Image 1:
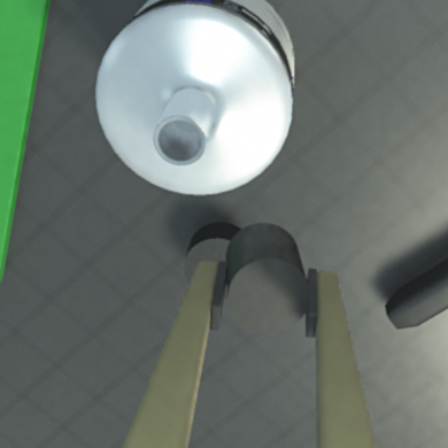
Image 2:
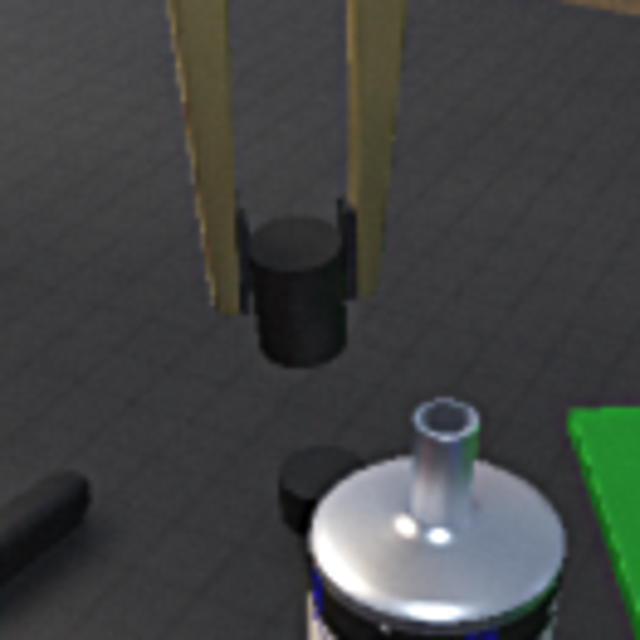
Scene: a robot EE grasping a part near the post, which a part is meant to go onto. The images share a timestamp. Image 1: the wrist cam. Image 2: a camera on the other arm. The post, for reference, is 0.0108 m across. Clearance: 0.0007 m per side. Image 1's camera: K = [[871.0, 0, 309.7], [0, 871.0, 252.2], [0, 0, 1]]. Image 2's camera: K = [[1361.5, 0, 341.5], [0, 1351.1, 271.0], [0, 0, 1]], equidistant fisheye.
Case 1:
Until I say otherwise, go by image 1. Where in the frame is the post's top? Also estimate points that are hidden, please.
x=179, y=141

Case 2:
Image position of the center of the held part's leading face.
x=262, y=257

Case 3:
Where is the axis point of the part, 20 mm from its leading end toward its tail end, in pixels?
x=268, y=293

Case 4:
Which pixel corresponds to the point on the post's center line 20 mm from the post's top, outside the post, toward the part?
x=165, y=176

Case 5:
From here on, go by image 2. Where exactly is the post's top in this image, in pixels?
x=446, y=418

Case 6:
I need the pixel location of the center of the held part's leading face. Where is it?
x=303, y=340

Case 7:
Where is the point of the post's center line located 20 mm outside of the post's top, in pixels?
x=452, y=316

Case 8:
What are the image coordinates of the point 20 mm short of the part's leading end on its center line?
x=294, y=249

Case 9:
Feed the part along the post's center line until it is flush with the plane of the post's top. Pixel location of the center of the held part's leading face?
x=303, y=360

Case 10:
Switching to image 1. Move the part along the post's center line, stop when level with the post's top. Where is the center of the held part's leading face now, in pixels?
x=263, y=248

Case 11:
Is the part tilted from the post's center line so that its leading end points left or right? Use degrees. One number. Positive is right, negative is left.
-4.4

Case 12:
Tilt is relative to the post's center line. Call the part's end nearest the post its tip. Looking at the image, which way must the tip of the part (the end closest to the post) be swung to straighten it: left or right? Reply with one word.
right

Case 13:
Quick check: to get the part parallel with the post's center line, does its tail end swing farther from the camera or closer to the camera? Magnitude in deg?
farther, 7.3°

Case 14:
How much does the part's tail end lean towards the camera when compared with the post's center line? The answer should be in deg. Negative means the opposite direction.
7.3

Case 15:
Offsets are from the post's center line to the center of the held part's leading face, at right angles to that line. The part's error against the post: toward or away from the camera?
Away

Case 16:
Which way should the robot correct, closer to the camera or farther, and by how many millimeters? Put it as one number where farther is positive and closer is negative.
-20 mm
